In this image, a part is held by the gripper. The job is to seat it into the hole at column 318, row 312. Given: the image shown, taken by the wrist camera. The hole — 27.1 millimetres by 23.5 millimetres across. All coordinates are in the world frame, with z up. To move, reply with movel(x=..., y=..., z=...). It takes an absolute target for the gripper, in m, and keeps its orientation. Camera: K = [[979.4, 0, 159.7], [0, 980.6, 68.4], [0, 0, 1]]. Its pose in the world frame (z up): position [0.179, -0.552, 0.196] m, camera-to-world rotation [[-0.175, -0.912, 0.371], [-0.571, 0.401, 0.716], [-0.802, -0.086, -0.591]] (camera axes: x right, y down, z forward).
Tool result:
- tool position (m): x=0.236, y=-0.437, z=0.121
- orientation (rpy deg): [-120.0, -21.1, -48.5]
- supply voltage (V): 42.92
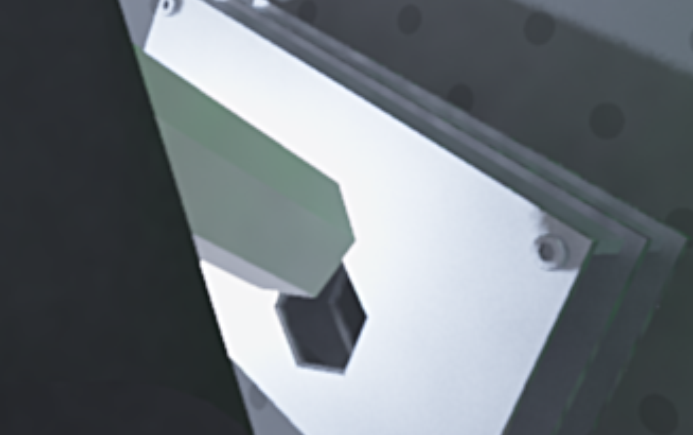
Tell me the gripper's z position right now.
0.121
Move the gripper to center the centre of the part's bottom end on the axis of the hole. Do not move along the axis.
movel(x=0.226, y=-0.411, z=0.121)
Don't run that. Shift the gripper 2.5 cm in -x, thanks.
movel(x=0.211, y=-0.437, z=0.121)
